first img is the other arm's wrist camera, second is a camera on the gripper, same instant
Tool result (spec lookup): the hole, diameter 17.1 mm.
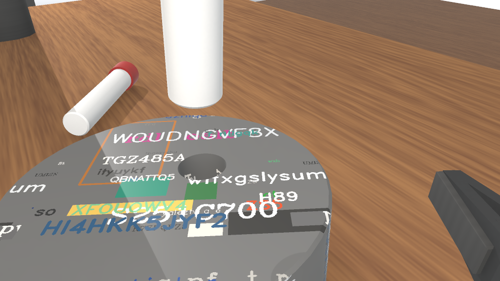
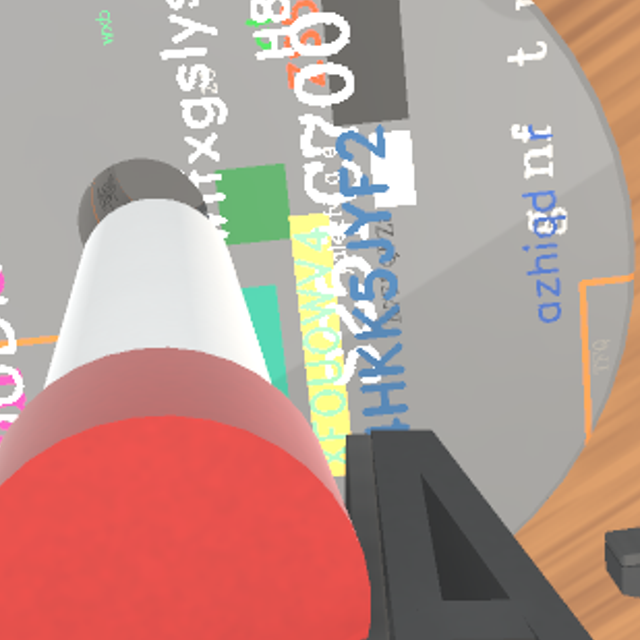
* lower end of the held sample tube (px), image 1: x=195, y=96
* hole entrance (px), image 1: x=202, y=166
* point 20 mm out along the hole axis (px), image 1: x=196, y=115
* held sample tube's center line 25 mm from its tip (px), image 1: x=192, y=15
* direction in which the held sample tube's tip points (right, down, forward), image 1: [-0.05, 0.81, 0.58]
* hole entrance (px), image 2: x=143, y=223
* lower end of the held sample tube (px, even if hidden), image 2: x=156, y=271
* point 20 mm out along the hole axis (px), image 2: x=127, y=264
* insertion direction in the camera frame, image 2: [-0.03, -0.31, 0.95]
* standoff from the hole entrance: 28.5 mm
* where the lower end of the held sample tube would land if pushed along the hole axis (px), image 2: x=175, y=211
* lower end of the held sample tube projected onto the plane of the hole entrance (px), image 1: x=204, y=172
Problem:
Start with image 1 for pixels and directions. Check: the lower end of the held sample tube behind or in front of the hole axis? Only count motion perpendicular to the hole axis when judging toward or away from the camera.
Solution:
in front
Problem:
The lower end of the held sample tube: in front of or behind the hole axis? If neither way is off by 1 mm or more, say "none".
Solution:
in front
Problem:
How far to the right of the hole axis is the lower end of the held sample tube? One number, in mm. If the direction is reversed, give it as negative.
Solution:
0.5
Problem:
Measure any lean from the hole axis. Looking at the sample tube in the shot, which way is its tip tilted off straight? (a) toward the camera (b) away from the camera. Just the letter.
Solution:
b
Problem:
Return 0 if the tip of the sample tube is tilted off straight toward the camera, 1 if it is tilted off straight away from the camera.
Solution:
1
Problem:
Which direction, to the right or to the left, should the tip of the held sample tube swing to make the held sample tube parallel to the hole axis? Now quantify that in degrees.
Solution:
right, 4.0°
